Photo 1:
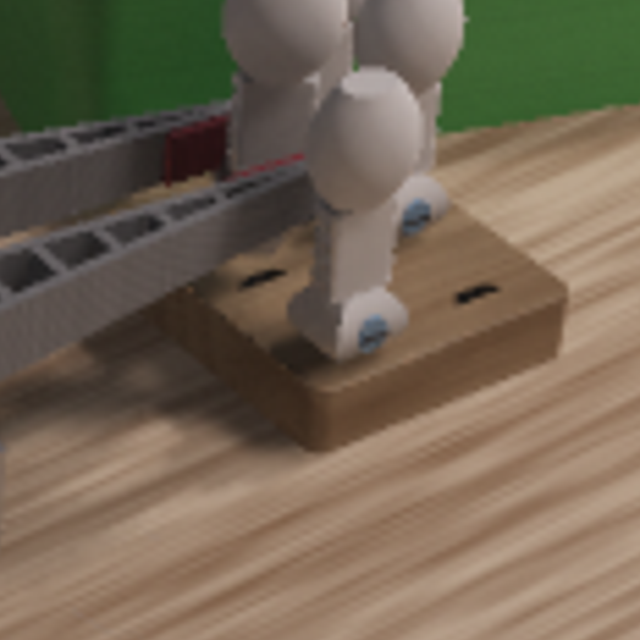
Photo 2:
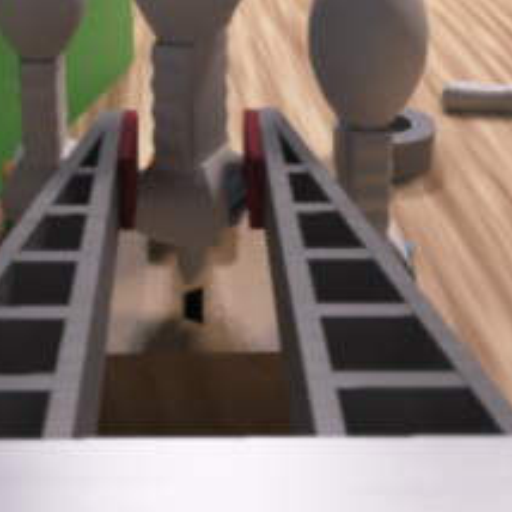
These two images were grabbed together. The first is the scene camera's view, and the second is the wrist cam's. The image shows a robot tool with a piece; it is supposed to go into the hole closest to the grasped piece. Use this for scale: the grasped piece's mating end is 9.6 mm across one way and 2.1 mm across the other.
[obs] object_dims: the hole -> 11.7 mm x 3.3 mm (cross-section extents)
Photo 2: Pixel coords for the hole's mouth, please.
x=193, y=305
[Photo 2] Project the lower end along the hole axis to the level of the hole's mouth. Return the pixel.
x=193, y=309
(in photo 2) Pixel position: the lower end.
x=192, y=276
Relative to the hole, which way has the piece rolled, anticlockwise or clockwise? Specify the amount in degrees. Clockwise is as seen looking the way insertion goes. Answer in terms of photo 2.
clockwise, 25°
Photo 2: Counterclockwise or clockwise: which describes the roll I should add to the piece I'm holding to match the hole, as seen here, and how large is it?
Counterclockwise, 25°.
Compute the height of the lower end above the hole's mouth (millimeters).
6.0 mm
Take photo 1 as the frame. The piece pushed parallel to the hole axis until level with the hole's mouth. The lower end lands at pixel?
x=254, y=280
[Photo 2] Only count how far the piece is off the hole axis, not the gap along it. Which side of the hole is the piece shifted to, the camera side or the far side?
The camera side, 1.3 mm.
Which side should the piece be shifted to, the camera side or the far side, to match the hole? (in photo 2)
The far side, 1.3 mm.
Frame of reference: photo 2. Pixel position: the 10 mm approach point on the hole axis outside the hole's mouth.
x=192, y=249
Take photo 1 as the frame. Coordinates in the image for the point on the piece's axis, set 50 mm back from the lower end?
x=283, y=24
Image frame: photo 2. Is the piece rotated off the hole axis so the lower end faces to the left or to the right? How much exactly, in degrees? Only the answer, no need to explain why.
0°
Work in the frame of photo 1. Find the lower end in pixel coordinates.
x=256, y=254
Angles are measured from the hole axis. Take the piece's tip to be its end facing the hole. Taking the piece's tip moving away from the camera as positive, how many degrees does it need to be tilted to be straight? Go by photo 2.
3°
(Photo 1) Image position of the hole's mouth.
x=260, y=278
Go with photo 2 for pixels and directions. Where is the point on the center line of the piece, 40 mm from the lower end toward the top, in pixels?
x=190, y=30
